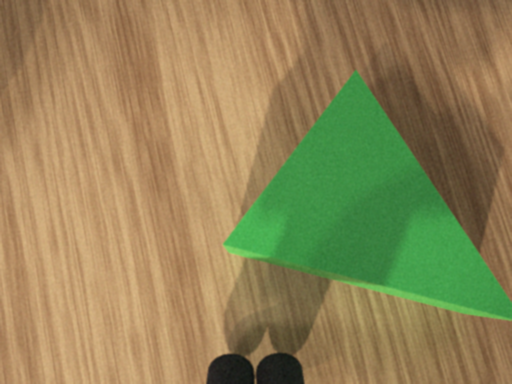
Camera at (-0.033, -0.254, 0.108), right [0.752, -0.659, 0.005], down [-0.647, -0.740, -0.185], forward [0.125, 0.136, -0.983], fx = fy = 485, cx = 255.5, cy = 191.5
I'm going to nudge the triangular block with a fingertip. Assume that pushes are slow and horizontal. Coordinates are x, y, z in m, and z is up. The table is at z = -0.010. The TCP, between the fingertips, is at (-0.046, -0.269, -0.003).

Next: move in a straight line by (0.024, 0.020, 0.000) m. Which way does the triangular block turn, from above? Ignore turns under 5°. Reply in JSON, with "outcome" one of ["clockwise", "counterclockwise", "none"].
{"outcome": "clockwise"}

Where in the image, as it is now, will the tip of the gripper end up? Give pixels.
(275, 229)
